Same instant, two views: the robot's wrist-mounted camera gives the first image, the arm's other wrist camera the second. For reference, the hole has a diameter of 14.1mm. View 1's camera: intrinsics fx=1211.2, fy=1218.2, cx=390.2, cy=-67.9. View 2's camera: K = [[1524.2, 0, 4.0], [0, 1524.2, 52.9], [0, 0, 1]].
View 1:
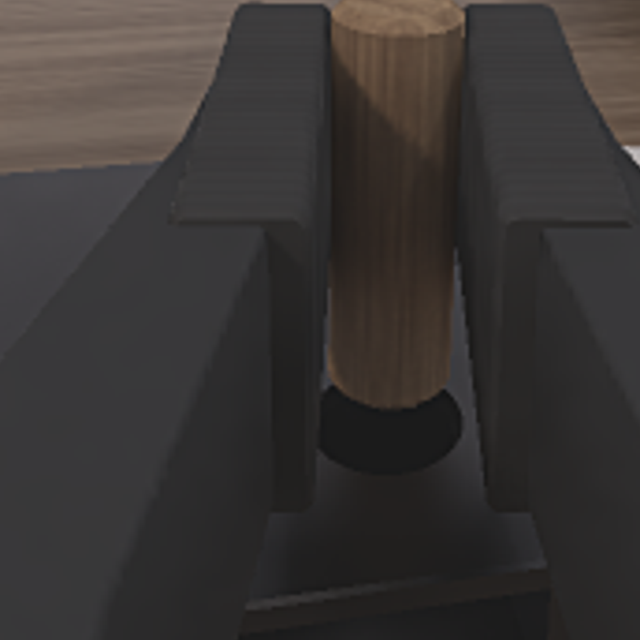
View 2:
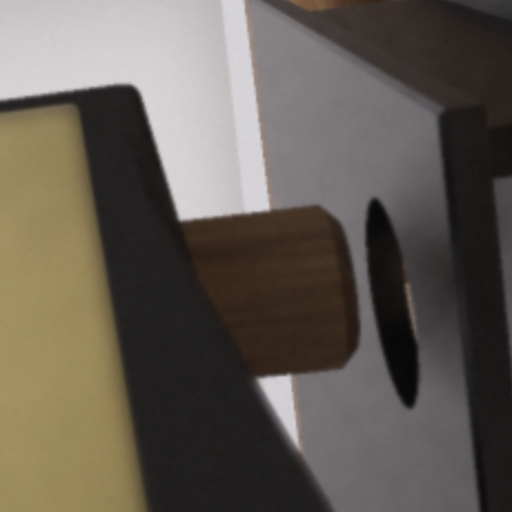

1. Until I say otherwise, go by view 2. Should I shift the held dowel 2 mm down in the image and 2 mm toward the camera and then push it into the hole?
Yes. It's already straight, so go ahead.
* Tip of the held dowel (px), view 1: (389, 378)
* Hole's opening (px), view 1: (385, 419)
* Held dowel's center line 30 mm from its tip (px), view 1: (396, 72)
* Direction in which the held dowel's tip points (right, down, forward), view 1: [-0.02, 0.96, 0.27]
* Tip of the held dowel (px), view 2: (345, 284)
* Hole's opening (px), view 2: (390, 302)
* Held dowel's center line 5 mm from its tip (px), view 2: (272, 292)
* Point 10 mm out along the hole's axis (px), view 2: (241, 321)
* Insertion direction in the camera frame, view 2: [0.99, -0.13, -0.04]
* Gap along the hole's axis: 2 mm
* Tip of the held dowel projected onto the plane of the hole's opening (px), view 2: (380, 279)
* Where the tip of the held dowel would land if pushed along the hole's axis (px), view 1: (388, 400)
